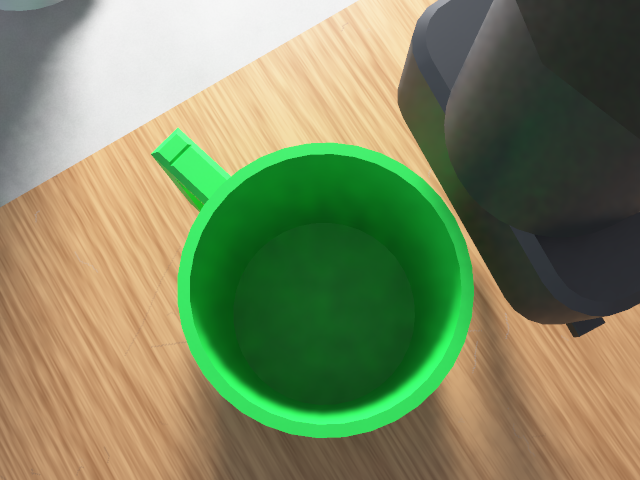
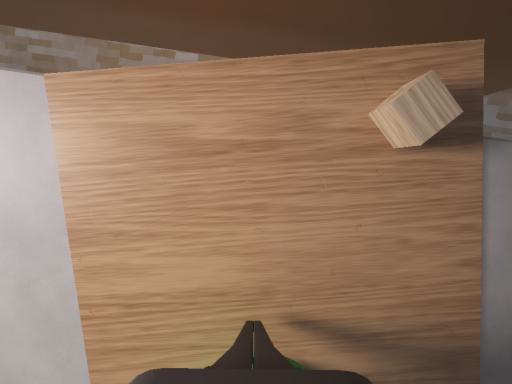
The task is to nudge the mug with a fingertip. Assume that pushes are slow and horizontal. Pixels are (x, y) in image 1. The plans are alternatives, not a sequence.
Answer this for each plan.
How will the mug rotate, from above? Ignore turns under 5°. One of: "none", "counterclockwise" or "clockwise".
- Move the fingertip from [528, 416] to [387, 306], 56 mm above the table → counterclockwise
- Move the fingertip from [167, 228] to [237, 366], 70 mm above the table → counterclockwise
